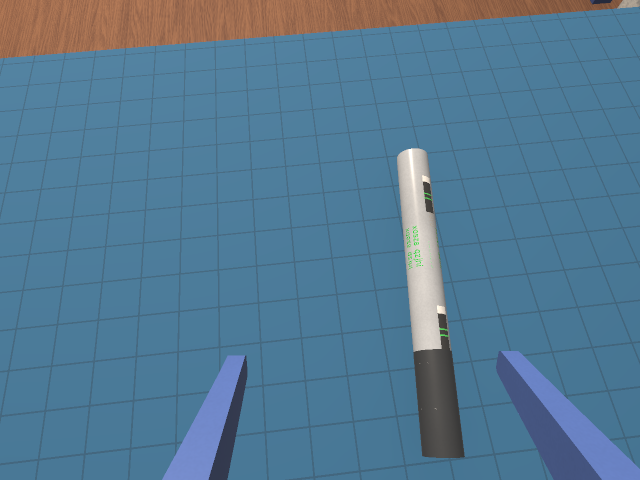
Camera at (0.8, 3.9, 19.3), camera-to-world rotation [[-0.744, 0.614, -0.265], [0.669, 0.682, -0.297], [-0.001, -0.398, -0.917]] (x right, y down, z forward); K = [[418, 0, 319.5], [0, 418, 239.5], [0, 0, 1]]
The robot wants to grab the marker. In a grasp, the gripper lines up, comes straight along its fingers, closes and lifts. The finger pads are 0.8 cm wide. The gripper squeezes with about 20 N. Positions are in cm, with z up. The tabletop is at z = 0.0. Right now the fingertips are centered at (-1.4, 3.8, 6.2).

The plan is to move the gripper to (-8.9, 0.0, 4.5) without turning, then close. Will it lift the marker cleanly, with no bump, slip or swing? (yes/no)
no
